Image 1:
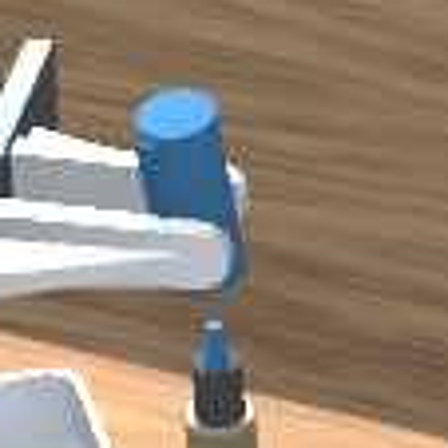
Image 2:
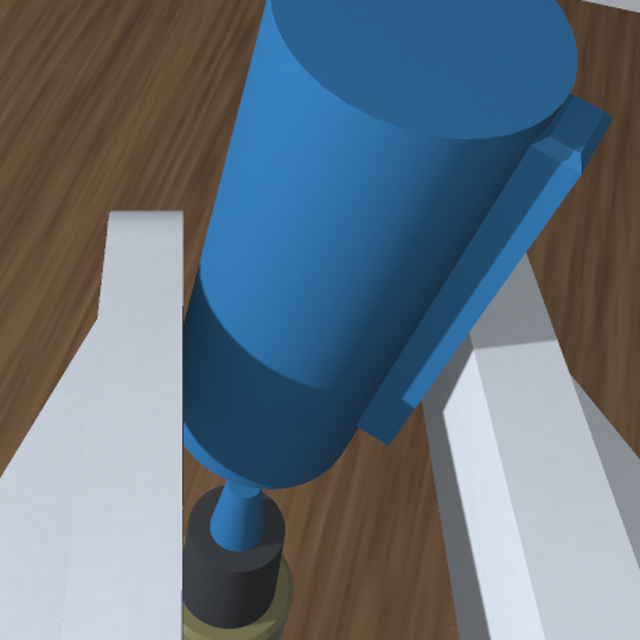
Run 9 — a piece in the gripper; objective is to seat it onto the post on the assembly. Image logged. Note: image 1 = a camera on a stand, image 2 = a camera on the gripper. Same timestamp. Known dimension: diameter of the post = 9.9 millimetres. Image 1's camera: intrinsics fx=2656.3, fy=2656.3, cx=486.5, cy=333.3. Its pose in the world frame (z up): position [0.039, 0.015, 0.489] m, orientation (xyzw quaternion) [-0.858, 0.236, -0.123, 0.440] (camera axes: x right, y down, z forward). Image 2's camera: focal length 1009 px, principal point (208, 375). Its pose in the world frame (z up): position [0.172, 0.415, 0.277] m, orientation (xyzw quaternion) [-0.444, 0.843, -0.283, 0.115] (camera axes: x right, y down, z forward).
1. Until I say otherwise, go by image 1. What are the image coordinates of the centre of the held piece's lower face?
(209, 271)
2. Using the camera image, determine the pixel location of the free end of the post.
(213, 325)
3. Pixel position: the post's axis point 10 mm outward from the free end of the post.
(210, 281)
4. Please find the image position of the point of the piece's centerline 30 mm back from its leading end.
(181, 140)
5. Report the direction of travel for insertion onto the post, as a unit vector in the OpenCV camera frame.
[0.00, 0.81, 0.58]
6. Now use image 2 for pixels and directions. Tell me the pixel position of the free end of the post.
(244, 482)
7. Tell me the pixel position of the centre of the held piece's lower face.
(260, 404)
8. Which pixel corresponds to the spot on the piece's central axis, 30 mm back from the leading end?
(384, 115)
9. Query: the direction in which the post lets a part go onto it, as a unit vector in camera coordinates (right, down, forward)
[-0.06, 0.58, 0.81]
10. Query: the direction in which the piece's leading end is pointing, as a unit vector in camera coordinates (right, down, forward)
[-0.16, 0.50, 0.85]
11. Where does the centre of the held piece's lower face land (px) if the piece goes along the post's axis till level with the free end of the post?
(246, 484)
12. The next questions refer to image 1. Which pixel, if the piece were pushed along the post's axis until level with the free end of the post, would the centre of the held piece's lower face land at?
(212, 325)
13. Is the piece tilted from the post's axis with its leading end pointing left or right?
Right
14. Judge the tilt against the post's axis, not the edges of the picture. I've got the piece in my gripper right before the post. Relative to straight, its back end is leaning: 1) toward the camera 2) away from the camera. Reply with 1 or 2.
1
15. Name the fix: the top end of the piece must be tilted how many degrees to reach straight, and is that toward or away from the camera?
5 degrees away from the camera
